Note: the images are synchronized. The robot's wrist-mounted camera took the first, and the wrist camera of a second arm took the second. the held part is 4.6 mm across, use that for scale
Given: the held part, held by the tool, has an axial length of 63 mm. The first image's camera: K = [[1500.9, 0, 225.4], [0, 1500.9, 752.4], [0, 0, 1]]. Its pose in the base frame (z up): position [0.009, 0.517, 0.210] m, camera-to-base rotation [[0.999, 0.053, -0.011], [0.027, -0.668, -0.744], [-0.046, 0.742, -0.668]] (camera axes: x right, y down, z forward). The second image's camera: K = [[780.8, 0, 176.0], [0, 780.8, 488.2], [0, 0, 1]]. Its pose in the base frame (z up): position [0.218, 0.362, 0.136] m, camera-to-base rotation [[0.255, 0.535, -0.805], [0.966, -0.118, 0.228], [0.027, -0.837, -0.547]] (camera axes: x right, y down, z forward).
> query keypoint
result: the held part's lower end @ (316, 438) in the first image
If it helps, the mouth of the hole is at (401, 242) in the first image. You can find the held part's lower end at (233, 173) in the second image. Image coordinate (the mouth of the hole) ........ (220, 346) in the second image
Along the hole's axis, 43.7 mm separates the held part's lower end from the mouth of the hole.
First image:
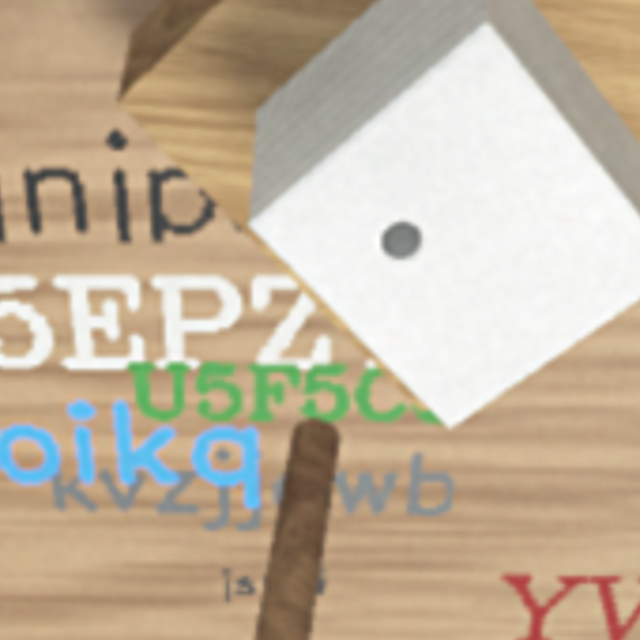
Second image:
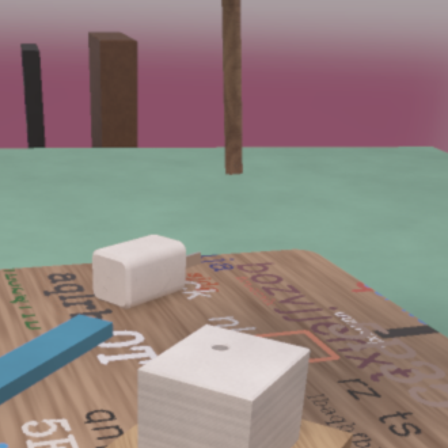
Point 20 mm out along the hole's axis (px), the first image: (407, 339)
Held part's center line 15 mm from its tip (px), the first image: (297, 548)
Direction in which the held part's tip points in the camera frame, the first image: [0.14, -0.77, 0.62]
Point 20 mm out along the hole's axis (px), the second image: (224, 276)
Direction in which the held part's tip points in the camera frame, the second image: [0.05, 0.88, 0.48]
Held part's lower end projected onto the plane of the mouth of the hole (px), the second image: (223, 332)
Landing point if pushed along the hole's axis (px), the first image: (318, 204)
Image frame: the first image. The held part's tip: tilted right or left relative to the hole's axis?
Right
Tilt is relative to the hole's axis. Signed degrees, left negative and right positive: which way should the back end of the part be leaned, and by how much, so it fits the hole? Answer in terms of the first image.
+5.9°
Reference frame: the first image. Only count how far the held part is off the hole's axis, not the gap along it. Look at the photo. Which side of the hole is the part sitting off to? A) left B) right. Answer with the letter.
A
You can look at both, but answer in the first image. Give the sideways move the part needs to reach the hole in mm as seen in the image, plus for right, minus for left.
+9 mm
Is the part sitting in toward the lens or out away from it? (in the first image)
in
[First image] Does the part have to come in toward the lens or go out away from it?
out
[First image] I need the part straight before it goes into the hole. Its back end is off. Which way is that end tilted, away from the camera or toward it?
Away from the camera.
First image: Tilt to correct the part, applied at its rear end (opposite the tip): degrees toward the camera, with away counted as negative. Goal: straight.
2.6°
